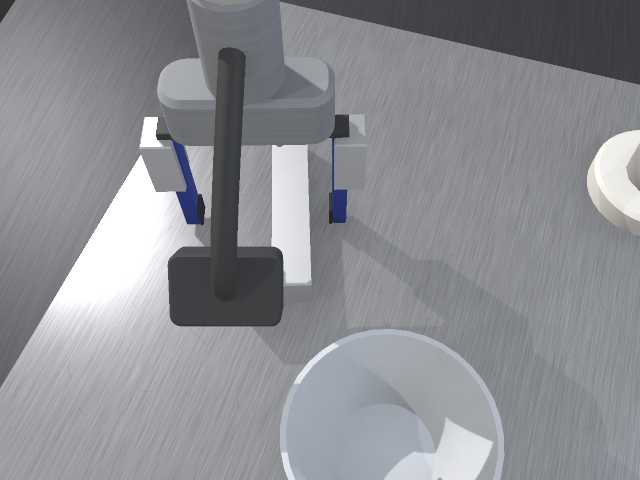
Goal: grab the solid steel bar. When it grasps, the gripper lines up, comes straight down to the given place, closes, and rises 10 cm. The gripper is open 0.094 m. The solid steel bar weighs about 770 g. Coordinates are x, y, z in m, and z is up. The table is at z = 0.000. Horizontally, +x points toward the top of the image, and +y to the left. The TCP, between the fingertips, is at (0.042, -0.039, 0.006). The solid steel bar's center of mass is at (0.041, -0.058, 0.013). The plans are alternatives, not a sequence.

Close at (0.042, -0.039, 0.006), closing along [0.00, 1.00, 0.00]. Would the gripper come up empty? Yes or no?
No

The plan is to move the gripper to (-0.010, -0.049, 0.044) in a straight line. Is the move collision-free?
Yes.

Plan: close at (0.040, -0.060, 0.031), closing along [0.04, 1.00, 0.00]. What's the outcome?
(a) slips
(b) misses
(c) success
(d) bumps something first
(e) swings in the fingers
b

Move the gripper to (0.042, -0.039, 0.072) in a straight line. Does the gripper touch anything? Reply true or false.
false

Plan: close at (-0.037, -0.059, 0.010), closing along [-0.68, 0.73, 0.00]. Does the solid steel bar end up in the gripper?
No.

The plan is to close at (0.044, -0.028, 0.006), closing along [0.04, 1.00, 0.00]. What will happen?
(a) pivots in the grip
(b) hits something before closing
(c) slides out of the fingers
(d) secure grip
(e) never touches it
d

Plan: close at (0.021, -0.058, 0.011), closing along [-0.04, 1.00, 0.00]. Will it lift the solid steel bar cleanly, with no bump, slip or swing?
Yes

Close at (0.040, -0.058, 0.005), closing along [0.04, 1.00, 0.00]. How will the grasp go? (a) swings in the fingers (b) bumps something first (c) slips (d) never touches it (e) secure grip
e

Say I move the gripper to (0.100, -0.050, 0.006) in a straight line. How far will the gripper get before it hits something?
All the way

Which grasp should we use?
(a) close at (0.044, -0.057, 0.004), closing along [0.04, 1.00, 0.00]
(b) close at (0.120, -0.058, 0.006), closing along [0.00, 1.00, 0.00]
(a)
